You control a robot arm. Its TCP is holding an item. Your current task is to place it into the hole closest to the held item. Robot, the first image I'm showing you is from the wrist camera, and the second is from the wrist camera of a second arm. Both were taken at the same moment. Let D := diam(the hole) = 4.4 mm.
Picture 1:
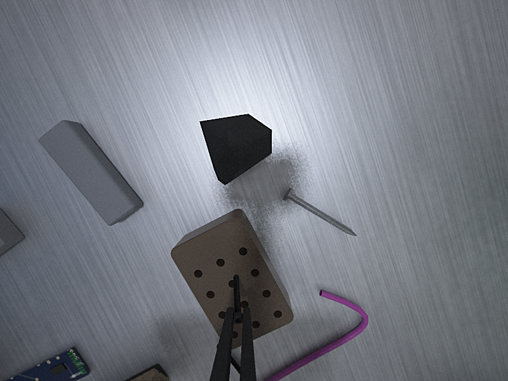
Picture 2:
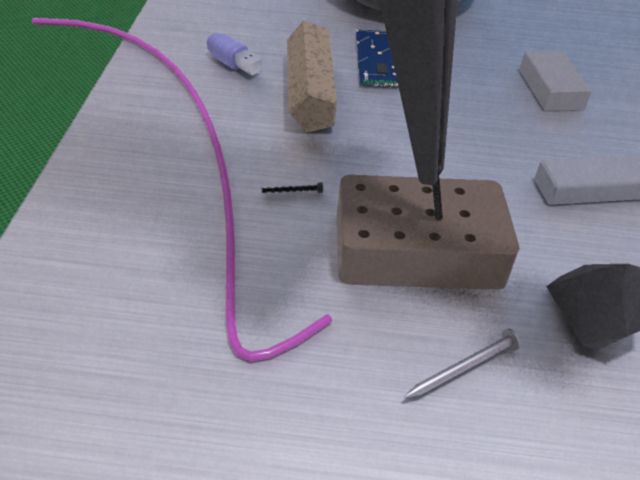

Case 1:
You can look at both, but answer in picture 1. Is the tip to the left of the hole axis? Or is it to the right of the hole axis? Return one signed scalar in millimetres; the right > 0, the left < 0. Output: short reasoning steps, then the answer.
Tip at (236, 277), hole at (232, 283)
Gap along the axis ≈ 0.5 mm
Pushed straight in, it lands at (236, 276)
Its miss has a component of 2.3 px to the right
Scale that way ≈ 1.92 px/mm
Offset = 2.3 / 1.92 = 1.2 mm
Answer: 1.2
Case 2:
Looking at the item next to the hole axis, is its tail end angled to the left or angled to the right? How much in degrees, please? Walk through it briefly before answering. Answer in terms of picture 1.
Tip at (236, 277)
20 mm back along its center line: (237, 308)
If it were straight, that would be at (232, 300)
The difference has a component of 6.2 px to the right
At about 2.28 px/mm, that's 6.2 / 2.28 = 2.7 mm
Its tail end leans asin(2.7 / 20) = 8° that way, so its tip points to the left
Answer: 8° right
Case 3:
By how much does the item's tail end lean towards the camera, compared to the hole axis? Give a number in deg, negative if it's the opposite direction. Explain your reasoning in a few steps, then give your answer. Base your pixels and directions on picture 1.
If it were straight, the item would be seen about 28° from end-on
It's seen about 40° from end-on
Its tail end leans 40 - 28 = 12° further from the camera, so its tip points nearer to the camera
Answer: -12
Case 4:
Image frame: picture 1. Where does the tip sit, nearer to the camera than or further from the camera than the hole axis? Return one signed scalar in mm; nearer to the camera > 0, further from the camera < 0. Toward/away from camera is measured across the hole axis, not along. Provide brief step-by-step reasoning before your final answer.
Picture 1: tip at (236, 277), hole at (232, 283)
Picture 2: tip at (439, 218), hole at (430, 212)
Let g be the gap along the axis, d the offset away from picture 1's camera, and s the offset to the right in picture 1
s ≈ 1.2 mm
In picture 1 it looks -3.5 mm out along the axis: 0.5 g + 0.87 d - 0.01 s = -3.5
In picture 2 it looks -1.4 mm out along the axis: 0.75 g + 0.24 d - 0.61 s = -1.4
Solving: g = 0.5 mm, d = -4.3 mm
Answer: 4.3
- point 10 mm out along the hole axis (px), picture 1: (230, 294)
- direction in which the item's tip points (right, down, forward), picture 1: [-0.10, -0.35, 0.93]
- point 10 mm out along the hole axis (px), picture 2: (435, 192)
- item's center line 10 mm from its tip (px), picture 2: (437, 198)
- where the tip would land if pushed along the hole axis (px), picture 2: (438, 219)
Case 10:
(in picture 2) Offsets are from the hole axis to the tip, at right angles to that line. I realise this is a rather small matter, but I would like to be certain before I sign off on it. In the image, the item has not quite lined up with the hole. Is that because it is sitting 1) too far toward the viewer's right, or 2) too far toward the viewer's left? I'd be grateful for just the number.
1
